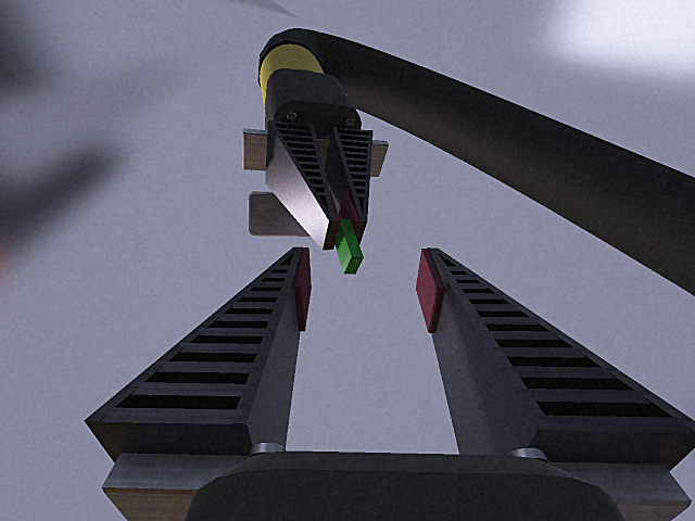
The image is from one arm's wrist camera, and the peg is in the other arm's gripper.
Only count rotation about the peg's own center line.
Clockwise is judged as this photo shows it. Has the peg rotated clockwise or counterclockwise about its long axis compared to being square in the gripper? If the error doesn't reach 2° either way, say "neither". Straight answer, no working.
clockwise

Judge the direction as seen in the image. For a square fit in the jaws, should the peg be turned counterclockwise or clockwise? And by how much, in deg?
counterclockwise, 7°
